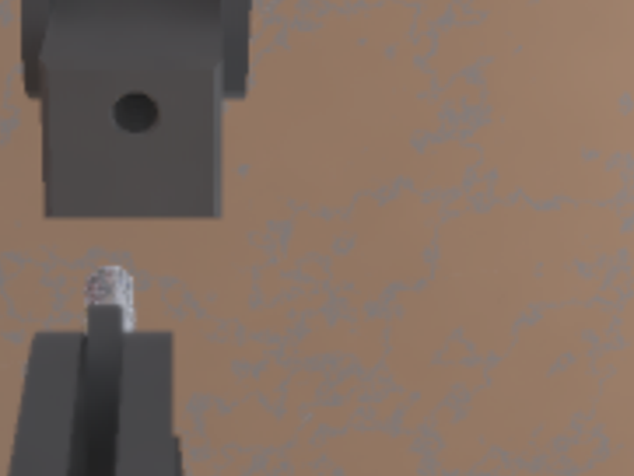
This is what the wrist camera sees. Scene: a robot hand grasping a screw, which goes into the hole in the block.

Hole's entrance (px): (135, 114)
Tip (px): (109, 285)
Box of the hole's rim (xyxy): [113, 94, 157, 134]
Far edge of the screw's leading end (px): (107, 306)
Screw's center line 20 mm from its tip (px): (107, 395)
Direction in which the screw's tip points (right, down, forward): [-0.06, -0.26, 0.96]
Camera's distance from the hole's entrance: 19.2 cm
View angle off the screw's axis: 28°
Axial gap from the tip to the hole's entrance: 48.3 mm
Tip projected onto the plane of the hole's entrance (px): (129, 103)
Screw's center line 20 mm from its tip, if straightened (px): (96, 401)
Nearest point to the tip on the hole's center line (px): (117, 299)

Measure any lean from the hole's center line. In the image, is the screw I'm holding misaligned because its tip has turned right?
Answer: No

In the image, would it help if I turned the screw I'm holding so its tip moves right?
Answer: Yes

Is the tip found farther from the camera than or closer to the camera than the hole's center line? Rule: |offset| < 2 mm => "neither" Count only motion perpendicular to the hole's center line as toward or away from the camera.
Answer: neither

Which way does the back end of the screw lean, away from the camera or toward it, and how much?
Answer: Toward the camera, 2 degrees.

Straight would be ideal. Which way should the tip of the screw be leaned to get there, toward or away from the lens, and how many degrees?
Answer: Toward the lens, 2°
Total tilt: 3°
